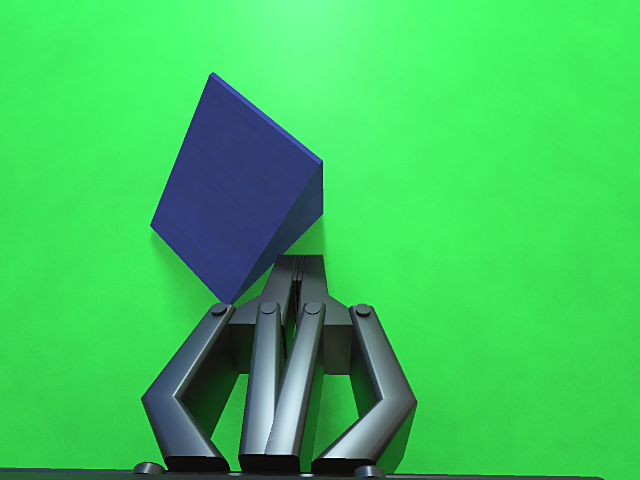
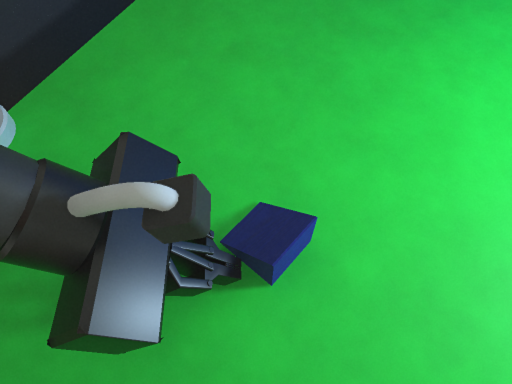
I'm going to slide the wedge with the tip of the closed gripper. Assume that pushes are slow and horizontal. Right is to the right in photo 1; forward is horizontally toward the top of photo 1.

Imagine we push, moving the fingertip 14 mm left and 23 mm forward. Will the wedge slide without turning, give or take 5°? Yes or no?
Yes
